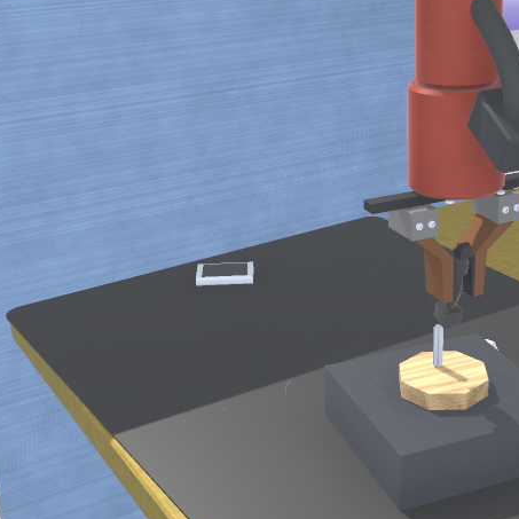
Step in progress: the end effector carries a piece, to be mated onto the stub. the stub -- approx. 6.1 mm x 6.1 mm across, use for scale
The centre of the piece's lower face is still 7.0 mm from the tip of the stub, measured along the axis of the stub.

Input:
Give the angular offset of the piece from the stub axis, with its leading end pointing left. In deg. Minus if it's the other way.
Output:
9.1
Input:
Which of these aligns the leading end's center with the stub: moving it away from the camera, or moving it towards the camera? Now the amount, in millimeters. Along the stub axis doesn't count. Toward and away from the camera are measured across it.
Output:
Away, 6 mm
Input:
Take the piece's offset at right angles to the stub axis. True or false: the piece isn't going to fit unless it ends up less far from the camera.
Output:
False
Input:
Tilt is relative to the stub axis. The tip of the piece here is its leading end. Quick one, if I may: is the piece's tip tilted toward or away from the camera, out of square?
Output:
Away
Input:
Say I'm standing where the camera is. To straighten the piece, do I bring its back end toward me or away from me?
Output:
Away
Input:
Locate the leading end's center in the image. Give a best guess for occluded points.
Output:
x=446, y=319
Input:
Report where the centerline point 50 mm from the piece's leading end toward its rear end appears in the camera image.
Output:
x=462, y=258
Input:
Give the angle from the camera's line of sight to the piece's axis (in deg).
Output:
49.0°
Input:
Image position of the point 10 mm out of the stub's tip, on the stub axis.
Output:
x=439, y=311
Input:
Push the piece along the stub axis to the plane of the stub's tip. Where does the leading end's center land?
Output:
x=446, y=329
